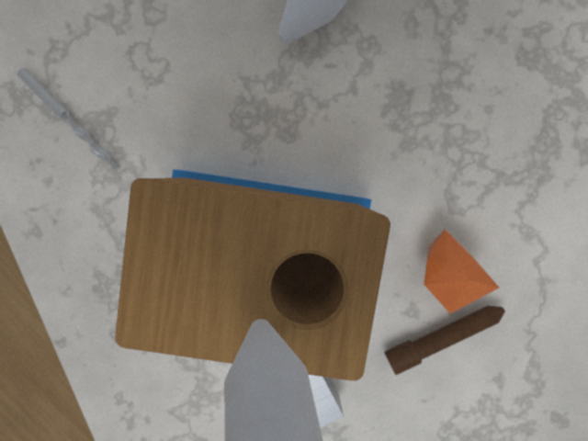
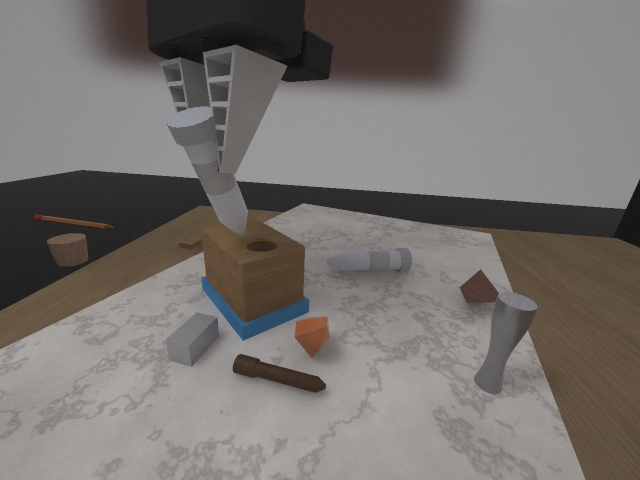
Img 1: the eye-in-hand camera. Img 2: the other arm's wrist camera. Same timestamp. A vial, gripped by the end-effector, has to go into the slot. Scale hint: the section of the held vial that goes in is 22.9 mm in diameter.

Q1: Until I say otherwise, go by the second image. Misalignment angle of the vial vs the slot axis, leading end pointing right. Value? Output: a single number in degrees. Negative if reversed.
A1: +14

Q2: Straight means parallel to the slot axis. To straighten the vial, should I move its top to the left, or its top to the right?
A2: Top to the right

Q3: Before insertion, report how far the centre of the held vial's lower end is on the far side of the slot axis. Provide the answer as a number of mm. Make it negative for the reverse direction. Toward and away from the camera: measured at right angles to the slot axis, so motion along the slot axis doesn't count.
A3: +7.3

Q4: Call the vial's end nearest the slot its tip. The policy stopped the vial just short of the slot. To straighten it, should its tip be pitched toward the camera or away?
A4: Its tip should be pitched toward the camera.

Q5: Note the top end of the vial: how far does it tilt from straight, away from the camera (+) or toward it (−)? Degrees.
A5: -22°
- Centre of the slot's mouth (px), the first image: [307, 290]
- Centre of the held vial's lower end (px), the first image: [260, 325]
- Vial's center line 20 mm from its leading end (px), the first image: [266, 379]
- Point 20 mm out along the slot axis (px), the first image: [309, 310]
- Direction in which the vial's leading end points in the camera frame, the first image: [-0.16, -0.51, 0.85]
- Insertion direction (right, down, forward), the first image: [0.00, -0.11, 0.99]
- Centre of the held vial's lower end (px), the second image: [241, 233]
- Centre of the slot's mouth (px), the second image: [261, 244]
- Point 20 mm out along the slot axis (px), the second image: [261, 221]
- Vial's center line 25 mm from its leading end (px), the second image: [231, 210]
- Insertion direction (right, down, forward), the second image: [-0.05, 0.93, 0.37]
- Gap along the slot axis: 8.1 mm
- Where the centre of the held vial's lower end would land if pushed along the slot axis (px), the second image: [241, 242]
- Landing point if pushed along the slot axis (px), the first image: [262, 316]
